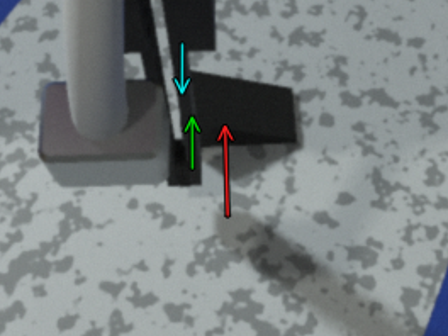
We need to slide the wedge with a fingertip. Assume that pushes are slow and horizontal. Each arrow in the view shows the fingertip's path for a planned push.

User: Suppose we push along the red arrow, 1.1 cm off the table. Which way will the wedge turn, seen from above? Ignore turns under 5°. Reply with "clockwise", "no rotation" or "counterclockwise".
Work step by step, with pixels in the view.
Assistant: The push goes from (227, 215) to (225, 126).
In the view, it goes mostly up.
The center of mass is at (224, 110).
The push's line passes through the center of mass.
Pushing up, through the center of mass, slides it with almost no turn.
Answer: no rotation
